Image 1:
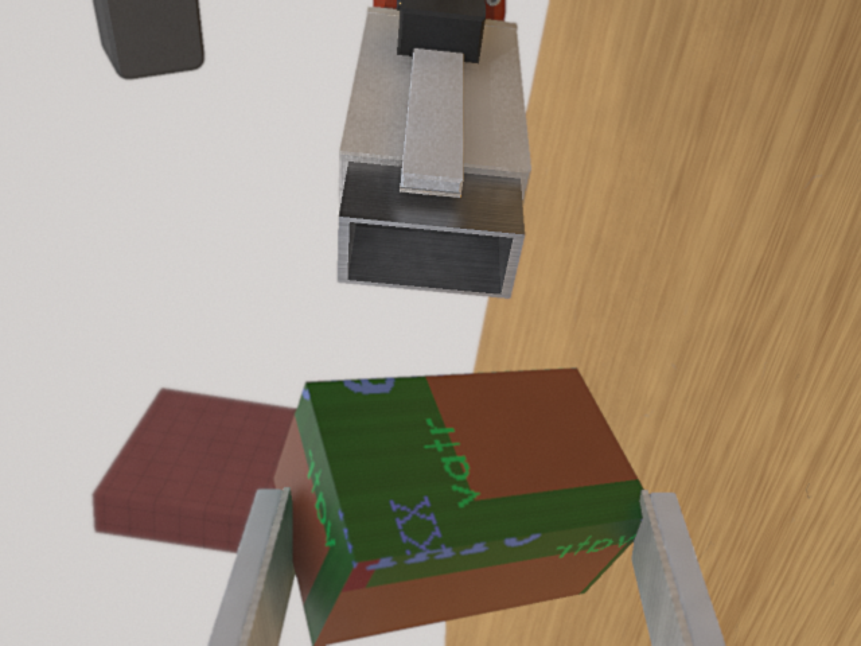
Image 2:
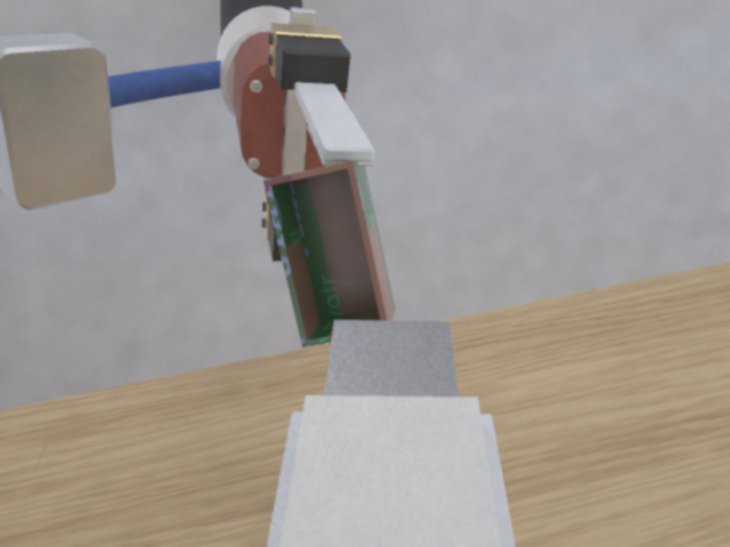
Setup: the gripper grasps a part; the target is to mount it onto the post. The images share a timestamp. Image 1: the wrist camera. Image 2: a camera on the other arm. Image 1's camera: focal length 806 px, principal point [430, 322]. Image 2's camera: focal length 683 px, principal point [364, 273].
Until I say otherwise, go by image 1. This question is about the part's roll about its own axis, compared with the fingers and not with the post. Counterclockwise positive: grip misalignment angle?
-21°
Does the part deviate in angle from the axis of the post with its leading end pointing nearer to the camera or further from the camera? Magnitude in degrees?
nearer, 5°
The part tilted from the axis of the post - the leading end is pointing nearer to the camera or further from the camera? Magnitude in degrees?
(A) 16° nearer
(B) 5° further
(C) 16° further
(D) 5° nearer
D
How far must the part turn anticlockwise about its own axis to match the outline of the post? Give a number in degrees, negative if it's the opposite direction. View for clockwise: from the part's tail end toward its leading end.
13
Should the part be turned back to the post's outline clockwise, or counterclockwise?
counterclockwise
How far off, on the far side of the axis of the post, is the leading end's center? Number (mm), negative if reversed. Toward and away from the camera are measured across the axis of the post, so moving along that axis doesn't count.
-17.9
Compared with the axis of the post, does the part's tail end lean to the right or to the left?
right
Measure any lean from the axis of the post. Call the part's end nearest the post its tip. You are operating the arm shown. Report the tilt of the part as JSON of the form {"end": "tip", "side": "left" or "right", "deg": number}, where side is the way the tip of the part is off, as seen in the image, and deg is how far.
{"end": "tip", "side": "left", "deg": 20}
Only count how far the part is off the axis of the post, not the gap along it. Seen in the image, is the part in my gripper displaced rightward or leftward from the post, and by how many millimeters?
Rightward, 1.4 mm
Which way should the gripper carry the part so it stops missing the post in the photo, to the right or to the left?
It should carry it to the left.
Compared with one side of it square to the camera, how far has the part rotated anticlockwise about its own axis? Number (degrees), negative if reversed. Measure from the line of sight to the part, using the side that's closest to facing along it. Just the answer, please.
-30
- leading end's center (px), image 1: [427, 420]
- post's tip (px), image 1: [428, 259]
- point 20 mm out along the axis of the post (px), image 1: [425, 317]
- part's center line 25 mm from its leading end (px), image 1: [478, 553]
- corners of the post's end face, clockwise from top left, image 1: [338, 216], [525, 234], [510, 299], [336, 282]
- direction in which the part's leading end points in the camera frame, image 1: [-0.31, -0.73, 0.61]
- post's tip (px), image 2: [391, 412]
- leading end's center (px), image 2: [326, 256]
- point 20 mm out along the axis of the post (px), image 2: [391, 351]
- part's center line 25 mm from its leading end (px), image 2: [338, 244]
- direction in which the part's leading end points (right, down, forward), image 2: [-0.10, 0.17, -0.98]
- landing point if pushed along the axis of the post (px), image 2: [299, 412]
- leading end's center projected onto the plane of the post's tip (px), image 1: [436, 198]
